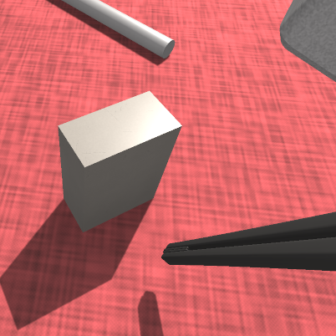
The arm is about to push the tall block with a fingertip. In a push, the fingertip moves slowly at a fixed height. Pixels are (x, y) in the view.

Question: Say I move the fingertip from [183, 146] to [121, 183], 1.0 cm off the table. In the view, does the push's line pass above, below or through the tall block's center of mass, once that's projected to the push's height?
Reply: Through it

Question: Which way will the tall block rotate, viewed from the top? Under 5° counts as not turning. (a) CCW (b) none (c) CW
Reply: b
